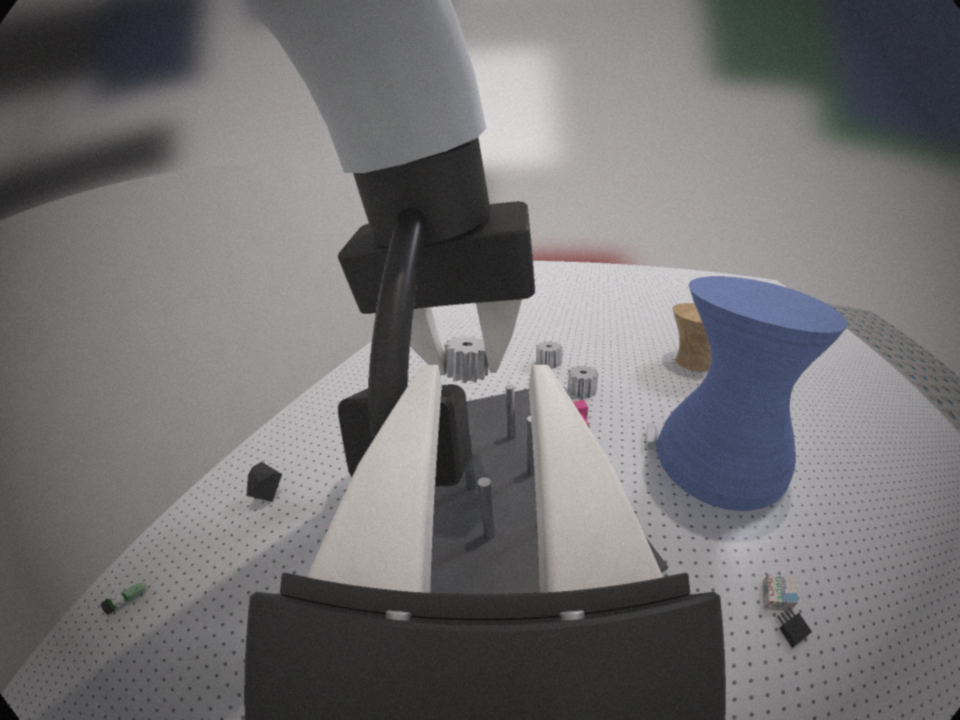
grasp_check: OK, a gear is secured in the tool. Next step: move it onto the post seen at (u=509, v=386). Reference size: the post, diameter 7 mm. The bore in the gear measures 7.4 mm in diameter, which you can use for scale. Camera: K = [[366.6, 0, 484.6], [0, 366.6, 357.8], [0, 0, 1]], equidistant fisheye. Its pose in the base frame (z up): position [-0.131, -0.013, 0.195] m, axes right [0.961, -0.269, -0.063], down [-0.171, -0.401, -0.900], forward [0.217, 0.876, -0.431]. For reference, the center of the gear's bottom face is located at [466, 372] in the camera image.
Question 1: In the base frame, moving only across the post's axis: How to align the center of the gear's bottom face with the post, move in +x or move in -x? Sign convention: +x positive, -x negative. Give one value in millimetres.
33.5
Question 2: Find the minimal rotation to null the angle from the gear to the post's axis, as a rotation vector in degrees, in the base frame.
[-1, -7, 0]
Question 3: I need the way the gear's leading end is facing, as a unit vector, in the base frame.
[-0.11, 0.03, -0.99]
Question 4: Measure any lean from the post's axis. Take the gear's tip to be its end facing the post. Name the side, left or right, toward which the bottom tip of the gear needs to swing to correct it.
right
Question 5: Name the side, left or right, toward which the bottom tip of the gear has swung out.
left
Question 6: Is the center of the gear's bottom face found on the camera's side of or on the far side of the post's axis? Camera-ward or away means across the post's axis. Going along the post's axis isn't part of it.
camera's side
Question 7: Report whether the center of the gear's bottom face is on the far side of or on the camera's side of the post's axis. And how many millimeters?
camera's side, 12.7 mm
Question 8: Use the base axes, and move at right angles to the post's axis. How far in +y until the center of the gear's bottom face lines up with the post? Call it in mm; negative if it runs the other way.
4.5
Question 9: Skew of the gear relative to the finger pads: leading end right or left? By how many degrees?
left, 10.0°
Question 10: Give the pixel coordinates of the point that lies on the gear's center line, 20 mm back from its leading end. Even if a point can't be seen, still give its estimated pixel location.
[467, 346]
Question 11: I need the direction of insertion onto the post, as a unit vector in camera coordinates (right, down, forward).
[0.06, 0.90, 0.43]
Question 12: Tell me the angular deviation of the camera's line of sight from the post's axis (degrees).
59.8°
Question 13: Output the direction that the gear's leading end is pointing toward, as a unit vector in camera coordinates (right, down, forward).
[-0.05, 0.90, 0.43]
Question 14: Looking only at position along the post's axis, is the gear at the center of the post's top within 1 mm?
no
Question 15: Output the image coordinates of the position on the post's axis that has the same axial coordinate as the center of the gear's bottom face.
[509, 361]
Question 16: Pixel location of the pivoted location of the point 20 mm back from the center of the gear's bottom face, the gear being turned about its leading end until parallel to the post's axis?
[463, 346]
